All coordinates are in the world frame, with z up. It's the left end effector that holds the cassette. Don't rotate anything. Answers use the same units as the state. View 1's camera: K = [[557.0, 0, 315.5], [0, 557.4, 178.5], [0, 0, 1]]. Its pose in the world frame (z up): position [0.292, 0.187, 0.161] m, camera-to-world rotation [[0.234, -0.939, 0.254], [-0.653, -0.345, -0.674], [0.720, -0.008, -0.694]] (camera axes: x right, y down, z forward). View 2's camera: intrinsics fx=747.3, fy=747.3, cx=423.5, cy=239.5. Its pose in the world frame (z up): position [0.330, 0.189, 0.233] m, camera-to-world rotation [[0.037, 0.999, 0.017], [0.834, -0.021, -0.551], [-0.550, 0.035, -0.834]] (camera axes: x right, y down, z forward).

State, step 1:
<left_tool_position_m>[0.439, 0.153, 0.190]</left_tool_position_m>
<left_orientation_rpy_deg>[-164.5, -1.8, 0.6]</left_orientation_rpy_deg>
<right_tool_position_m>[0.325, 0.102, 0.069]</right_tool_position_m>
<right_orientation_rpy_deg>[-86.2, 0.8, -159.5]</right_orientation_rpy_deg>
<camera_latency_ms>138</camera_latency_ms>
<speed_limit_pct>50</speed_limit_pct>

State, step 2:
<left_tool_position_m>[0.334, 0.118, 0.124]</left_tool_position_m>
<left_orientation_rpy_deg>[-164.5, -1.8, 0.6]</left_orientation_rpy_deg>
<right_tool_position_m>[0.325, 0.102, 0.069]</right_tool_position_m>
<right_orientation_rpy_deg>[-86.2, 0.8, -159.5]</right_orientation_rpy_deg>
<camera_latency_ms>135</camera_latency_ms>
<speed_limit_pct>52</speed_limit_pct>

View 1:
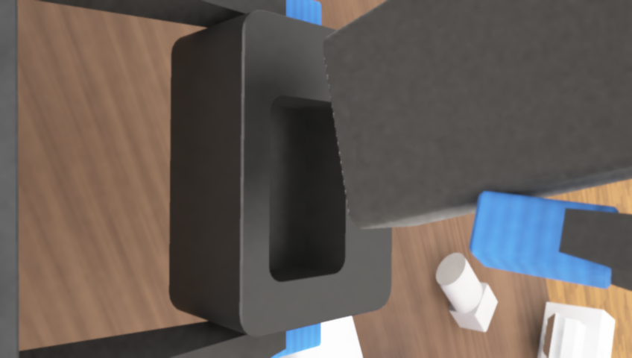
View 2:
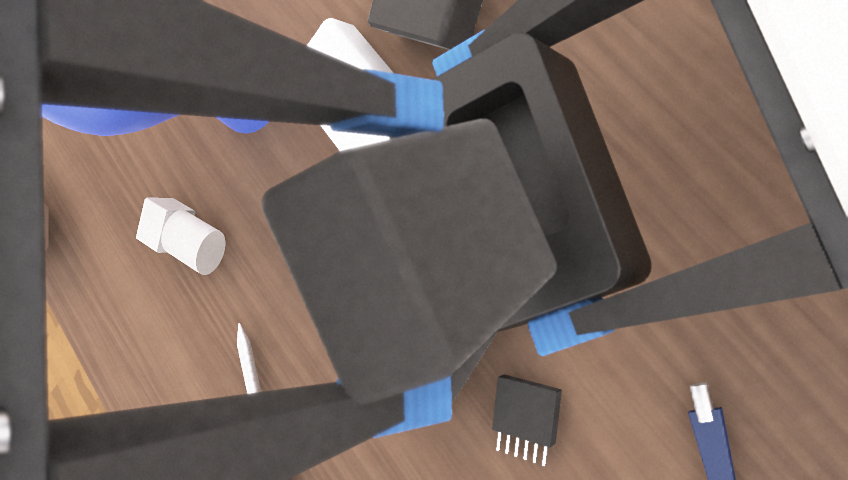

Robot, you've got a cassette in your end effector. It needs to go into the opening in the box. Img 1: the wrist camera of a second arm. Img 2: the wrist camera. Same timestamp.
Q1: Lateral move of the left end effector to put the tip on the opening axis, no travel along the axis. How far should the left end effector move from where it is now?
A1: [-0.010, -0.002, 0.000]
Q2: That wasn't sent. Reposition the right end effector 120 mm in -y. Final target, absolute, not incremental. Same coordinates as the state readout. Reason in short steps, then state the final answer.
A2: Now at [0.325, 0.102, 0.069]
Move by [0.000, -0.120, 0.000]
x: 0.325 + 0.000 = 0.325
y: 0.102 - 0.120 = -0.018
z: 0.069 + 0.000 = 0.069
Answer: [0.325, -0.018, 0.069]
